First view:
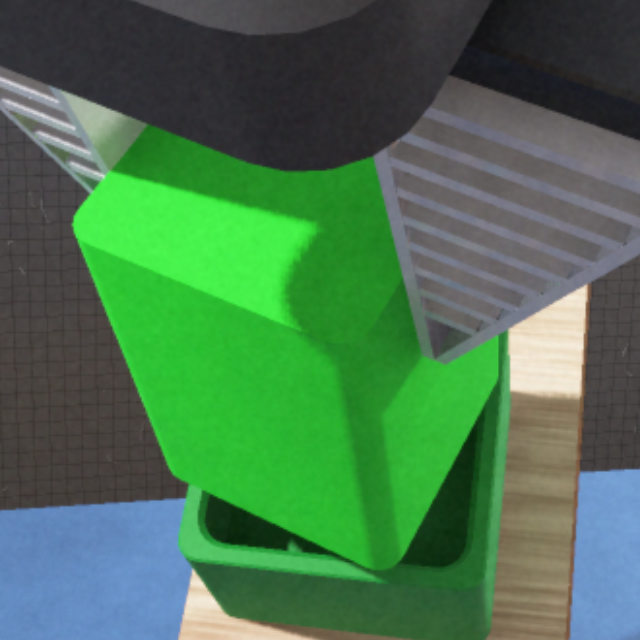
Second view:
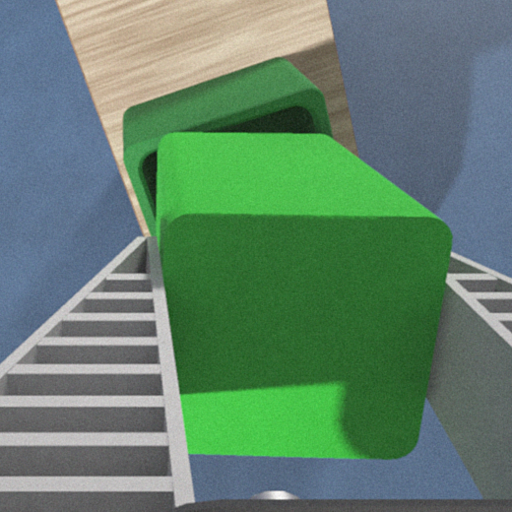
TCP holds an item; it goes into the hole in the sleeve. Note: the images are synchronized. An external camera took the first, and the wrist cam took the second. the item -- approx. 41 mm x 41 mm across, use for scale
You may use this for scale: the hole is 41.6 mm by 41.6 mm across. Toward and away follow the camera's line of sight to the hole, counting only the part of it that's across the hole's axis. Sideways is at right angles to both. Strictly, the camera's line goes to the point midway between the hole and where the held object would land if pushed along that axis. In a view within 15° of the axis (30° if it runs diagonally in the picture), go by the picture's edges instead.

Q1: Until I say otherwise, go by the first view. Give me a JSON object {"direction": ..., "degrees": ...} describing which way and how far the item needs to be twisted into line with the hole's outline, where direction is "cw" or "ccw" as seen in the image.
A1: {"direction": "ccw", "degrees": 19}
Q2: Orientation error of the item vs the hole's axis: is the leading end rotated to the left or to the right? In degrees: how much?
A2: 3° left
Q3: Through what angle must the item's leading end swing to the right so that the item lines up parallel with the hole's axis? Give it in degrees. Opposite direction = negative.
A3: 3
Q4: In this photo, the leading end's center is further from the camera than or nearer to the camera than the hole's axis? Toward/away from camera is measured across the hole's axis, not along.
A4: Further
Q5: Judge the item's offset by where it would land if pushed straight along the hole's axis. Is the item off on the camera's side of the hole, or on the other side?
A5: the other side
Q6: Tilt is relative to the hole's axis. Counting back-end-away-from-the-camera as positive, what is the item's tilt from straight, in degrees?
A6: 7 degrees
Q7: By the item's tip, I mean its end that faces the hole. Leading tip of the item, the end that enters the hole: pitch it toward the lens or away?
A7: Away
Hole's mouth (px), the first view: [347, 427]
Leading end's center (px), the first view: [335, 414]
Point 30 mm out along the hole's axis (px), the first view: [324, 347]
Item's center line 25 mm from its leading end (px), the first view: [318, 327]
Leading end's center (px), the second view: [242, 218]
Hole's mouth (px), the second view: [244, 207]
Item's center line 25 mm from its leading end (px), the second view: [258, 256]
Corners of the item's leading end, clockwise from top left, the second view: [158, 132], [338, 134], [320, 297], [154, 294]
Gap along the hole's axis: 5.0 mm
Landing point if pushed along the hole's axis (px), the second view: [238, 209]
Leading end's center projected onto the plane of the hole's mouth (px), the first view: [338, 426]
